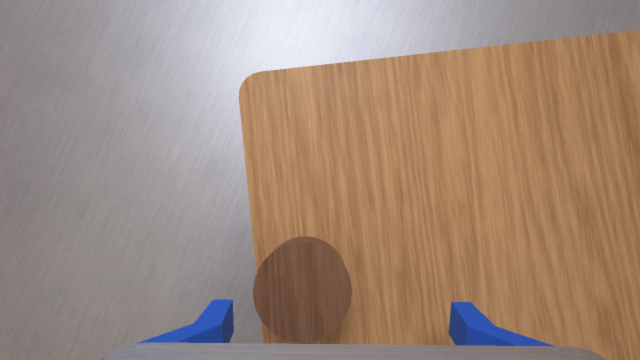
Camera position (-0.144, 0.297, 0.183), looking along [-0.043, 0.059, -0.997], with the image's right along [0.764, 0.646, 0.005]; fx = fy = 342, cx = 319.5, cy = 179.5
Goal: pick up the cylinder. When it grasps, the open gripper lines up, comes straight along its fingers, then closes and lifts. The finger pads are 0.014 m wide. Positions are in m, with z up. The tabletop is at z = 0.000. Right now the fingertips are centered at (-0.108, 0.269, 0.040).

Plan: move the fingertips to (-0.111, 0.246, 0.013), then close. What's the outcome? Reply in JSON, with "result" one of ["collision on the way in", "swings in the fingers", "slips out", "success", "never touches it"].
{"result": "slips out"}

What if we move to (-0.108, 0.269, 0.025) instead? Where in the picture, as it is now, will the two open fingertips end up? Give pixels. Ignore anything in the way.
(241, 305) and (437, 307)

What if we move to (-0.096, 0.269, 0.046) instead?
(253, 341) and (479, 343)

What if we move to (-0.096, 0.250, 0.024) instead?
(233, 354) and (430, 356)

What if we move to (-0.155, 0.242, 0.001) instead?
(150, 272) and (319, 274)

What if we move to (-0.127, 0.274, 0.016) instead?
(223, 263) and (406, 265)
